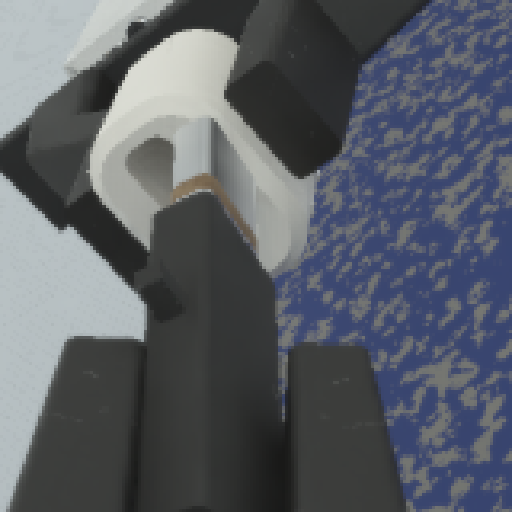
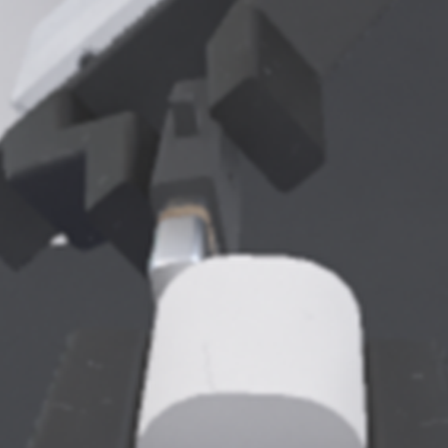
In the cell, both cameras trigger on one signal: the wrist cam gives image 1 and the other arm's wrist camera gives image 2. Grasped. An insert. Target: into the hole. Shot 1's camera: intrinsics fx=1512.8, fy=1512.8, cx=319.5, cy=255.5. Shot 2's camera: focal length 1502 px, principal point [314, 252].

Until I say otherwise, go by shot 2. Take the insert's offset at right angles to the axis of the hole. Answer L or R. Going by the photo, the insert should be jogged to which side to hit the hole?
R

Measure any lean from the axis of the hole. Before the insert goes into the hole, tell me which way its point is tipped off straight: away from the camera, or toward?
Toward
